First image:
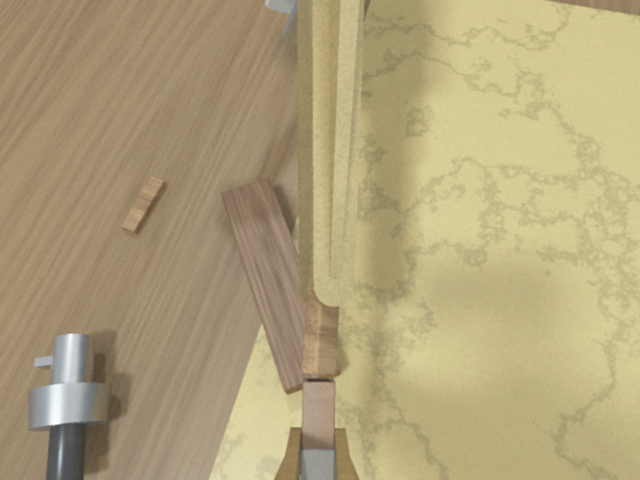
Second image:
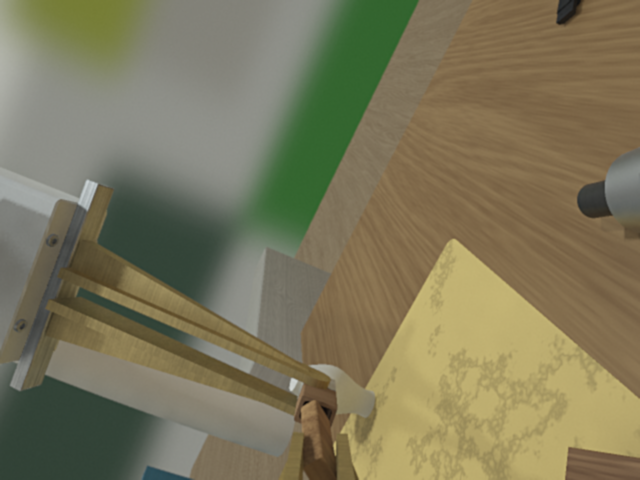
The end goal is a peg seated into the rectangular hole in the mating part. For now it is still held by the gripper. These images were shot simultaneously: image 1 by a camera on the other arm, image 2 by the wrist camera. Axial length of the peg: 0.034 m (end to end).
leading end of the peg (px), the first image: [318, 374]
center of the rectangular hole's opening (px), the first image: [318, 380]
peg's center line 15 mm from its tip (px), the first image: [322, 319]
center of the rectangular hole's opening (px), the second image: [315, 414]
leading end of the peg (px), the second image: [315, 415]
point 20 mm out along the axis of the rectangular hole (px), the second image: [314, 439]
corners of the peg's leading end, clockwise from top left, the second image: [299, 408], [315, 398], [330, 422], [314, 432]
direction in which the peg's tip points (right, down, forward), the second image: [-0.06, -0.07, 1.00]
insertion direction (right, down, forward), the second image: [0.01, 0.01, 1.00]
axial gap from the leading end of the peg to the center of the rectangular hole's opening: 1.7 mm
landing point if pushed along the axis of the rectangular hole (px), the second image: [315, 413]
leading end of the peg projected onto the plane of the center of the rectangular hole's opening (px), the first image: [318, 380]
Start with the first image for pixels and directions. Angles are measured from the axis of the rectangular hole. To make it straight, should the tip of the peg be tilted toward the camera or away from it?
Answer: The tip should be tilted 5° away from the camera.
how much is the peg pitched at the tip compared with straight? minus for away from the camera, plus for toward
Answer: +5°
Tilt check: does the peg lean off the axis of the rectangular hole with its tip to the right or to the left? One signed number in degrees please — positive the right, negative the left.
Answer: -3
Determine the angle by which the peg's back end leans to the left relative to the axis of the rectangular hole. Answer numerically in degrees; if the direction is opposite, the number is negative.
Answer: -3
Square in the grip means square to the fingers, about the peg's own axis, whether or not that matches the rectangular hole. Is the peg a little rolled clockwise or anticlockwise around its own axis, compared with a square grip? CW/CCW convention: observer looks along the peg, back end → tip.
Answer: anticlockwise
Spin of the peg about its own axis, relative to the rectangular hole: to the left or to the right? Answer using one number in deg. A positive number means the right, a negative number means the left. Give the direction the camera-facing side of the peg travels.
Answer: -40
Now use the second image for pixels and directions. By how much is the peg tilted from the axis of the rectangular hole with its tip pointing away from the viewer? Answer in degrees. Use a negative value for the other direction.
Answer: -5
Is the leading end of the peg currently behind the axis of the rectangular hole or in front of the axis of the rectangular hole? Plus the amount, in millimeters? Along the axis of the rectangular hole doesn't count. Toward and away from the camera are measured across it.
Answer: in front, 0.2 mm
